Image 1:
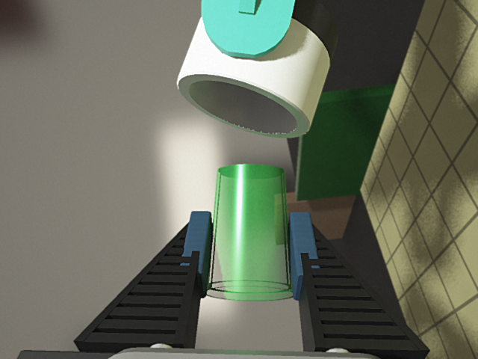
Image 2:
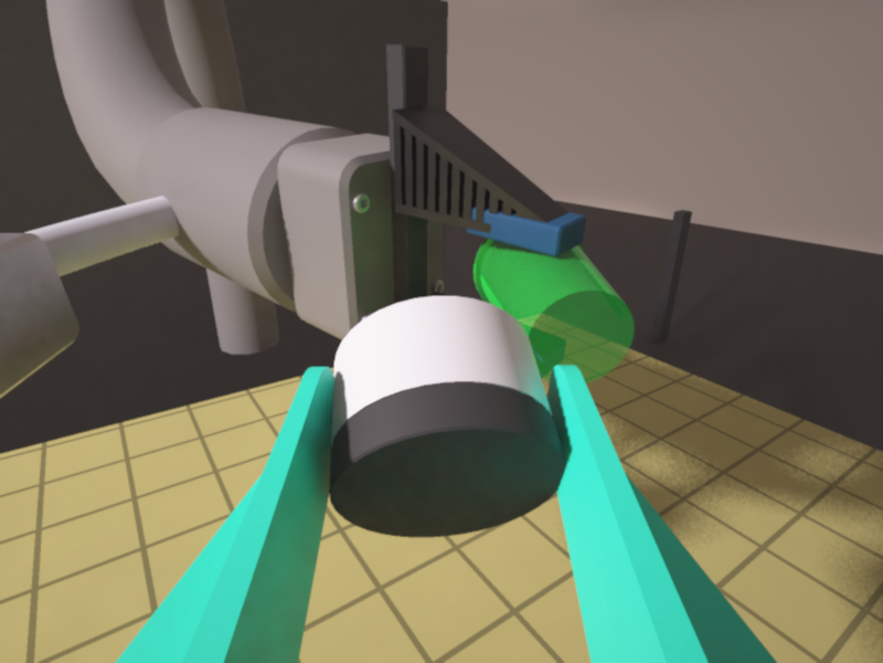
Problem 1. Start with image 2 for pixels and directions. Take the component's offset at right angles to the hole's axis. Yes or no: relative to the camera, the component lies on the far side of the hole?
Yes
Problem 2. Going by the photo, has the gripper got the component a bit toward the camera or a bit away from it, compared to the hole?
A bit away from the camera, 14.8 mm.
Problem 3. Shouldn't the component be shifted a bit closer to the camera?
Yes
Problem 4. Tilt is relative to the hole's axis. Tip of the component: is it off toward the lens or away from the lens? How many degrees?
Toward the lens, 17°
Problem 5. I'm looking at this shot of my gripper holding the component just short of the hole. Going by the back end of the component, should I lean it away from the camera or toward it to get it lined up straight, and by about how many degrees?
Toward the camera, 17°
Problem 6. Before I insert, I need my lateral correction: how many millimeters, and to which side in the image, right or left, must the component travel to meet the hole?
28.1 mm, left
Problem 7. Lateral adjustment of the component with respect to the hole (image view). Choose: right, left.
Left
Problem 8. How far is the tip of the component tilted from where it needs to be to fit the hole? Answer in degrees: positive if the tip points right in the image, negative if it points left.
+6°
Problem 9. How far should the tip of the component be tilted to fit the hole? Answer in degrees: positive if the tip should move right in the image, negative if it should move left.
-6°
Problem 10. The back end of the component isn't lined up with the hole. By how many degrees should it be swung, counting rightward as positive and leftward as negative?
+6°
